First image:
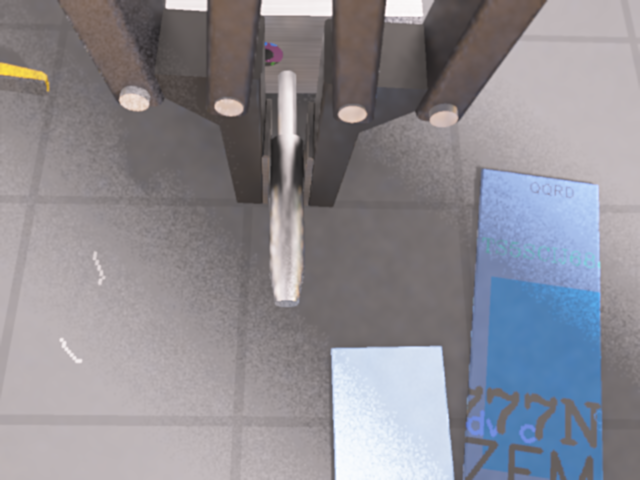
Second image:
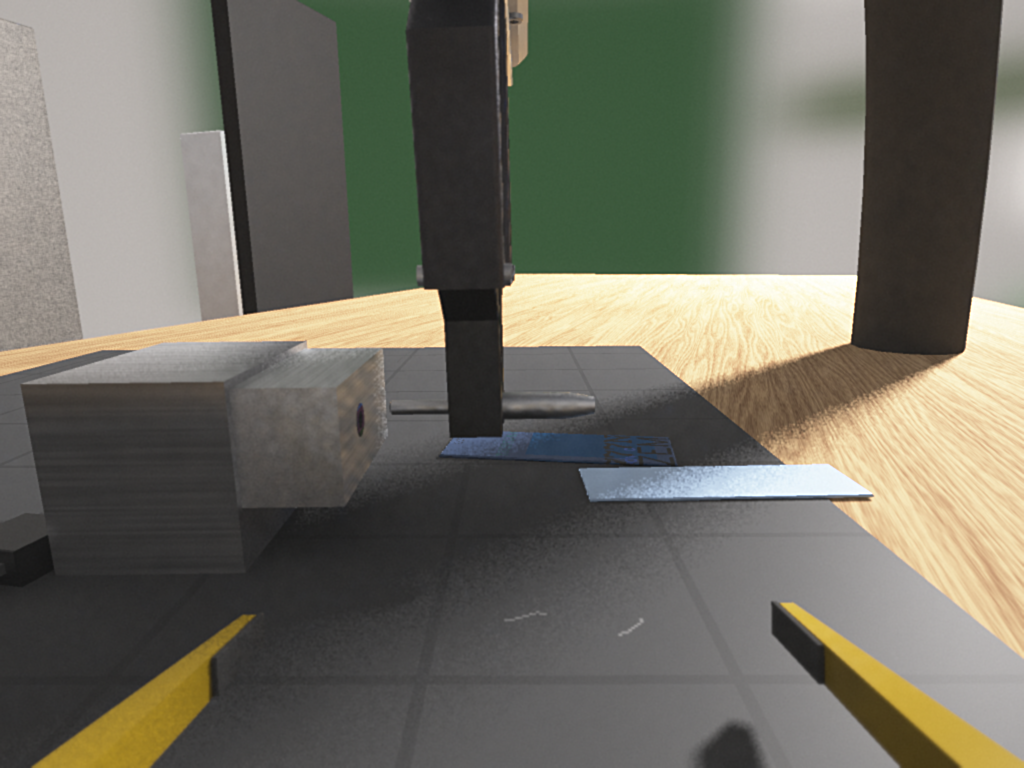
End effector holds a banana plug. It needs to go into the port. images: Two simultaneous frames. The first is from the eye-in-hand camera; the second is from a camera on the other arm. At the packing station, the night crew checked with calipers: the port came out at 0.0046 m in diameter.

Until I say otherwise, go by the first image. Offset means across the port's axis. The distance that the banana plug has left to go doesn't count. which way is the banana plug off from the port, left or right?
right
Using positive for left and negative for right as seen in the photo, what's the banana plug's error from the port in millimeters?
-5 mm
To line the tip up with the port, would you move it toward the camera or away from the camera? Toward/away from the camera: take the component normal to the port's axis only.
away
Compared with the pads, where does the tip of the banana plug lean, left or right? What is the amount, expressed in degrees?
left, 2 deg
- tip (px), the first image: (287, 74)
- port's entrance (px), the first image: (264, 54)
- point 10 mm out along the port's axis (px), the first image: (263, 90)
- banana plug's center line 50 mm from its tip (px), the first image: (286, 282)
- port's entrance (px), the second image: (360, 419)
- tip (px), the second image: (390, 407)
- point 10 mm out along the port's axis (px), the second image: (399, 419)
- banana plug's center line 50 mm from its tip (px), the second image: (577, 405)
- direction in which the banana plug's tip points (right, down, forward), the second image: [-1.00, 0.01, -0.01]
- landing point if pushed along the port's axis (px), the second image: (364, 407)
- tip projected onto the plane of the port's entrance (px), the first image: (287, 49)
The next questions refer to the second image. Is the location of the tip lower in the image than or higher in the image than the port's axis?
higher
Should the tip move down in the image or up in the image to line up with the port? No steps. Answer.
down
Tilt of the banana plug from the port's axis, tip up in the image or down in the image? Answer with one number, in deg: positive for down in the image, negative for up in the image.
0
